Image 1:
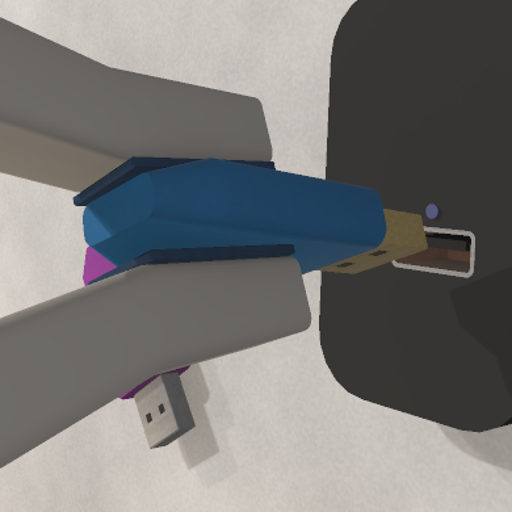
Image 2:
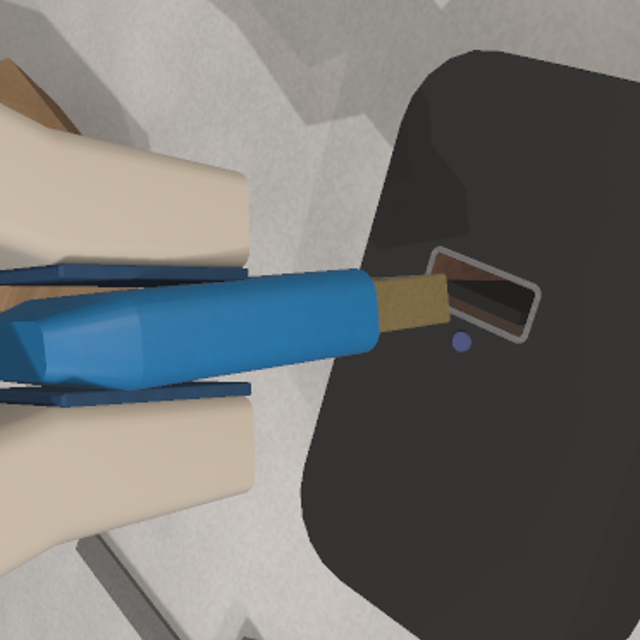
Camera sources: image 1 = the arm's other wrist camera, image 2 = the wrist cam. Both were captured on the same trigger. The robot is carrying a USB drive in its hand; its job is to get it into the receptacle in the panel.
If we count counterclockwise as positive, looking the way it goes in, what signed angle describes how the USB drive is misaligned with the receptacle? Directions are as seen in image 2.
22°
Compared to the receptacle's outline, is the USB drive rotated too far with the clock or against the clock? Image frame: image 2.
against
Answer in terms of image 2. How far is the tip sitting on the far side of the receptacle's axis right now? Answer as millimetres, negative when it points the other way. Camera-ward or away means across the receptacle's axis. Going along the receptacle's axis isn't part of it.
1
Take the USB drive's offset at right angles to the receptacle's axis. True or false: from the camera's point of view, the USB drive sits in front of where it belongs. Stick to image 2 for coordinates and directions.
False
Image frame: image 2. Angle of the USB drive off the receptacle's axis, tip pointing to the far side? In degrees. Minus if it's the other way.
-4
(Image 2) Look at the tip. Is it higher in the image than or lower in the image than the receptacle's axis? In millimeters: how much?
lower, 1 mm
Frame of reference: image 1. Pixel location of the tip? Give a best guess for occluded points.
(386, 245)
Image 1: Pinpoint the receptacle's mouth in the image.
(431, 249)
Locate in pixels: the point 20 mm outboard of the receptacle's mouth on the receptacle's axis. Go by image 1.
(328, 255)
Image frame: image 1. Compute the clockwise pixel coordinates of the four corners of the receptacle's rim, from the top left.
(396, 228), (471, 236), (469, 273), (394, 262)
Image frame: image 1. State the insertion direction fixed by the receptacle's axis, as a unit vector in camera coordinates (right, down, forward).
[0.79, 0.00, 0.61]
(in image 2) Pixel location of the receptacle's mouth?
(478, 293)
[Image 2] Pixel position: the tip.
(401, 299)
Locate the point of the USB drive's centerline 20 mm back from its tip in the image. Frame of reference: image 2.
(237, 321)
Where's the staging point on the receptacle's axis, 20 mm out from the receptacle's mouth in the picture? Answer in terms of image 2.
(342, 292)
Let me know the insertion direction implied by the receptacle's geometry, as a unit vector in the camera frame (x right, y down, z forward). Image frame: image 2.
[0.79, 0.00, 0.61]
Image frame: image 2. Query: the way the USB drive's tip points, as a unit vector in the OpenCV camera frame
[0.83, -0.10, 0.54]
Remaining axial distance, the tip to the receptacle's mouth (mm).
10 mm
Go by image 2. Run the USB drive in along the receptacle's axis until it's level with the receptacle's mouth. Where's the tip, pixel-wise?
(467, 299)
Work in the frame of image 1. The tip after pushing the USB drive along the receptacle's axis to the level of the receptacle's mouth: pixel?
(437, 242)
